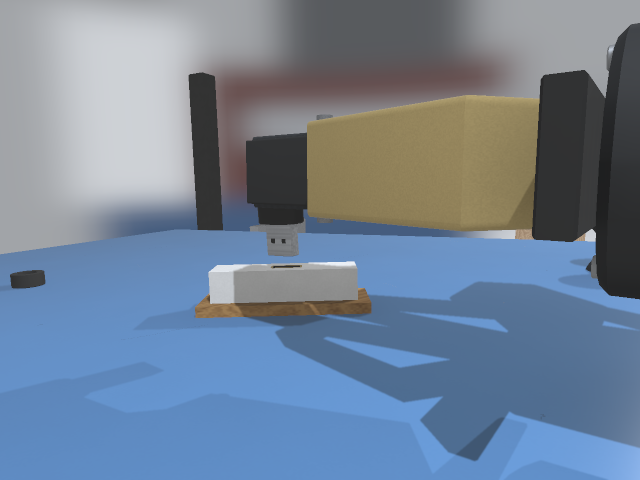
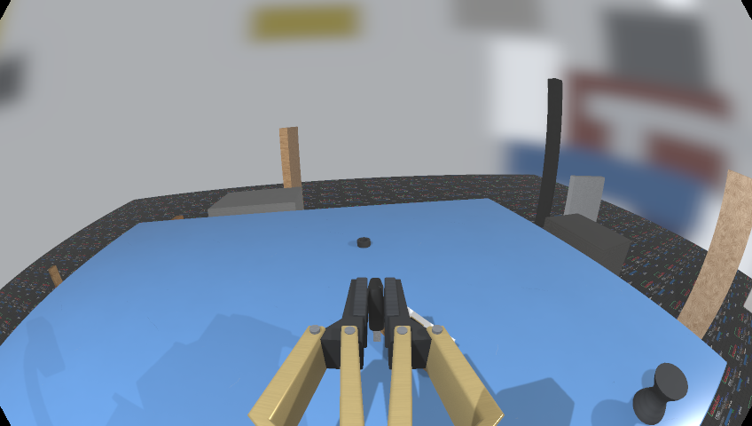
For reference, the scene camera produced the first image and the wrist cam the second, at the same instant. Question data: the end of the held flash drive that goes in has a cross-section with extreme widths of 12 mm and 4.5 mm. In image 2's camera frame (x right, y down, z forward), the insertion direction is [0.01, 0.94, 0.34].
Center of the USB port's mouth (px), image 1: (286, 266)
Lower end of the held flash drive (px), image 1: (283, 255)
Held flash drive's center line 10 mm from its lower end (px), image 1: (281, 228)
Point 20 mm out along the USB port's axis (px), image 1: (284, 222)
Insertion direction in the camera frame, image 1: [0.03, 0.99, 0.12]
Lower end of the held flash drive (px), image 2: (377, 335)
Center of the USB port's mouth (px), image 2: (414, 322)
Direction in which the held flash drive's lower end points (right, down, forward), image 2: [0.03, 0.95, 0.31]
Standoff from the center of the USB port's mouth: 10.8 mm
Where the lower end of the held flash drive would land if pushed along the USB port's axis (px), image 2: (377, 346)
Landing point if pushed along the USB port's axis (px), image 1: (284, 283)
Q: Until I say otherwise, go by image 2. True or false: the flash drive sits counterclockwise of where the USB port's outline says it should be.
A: False.
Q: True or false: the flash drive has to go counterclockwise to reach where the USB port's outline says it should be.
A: True.
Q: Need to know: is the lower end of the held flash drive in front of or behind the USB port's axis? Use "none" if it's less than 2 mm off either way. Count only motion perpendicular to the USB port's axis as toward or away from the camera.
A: In front
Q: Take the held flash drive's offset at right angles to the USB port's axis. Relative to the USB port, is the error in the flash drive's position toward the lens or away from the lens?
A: Toward the lens
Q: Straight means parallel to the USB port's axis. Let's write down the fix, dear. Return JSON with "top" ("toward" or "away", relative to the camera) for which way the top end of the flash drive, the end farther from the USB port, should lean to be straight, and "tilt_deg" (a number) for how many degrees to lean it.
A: {"top": "toward", "tilt_deg": 2}
